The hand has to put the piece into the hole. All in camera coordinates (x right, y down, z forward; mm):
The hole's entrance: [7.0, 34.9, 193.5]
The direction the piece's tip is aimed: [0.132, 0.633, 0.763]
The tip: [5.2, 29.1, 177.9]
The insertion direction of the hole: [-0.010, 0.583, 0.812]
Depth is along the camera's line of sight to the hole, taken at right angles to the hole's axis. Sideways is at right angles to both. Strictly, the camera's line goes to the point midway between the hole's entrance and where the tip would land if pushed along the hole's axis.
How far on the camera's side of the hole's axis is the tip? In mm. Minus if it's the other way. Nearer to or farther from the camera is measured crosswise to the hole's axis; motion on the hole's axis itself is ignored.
+4.6
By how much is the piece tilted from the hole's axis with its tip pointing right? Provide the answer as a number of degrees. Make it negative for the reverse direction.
+8
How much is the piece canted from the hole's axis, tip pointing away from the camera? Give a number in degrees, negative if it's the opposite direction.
-3
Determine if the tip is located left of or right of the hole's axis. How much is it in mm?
Left, 1.5 mm
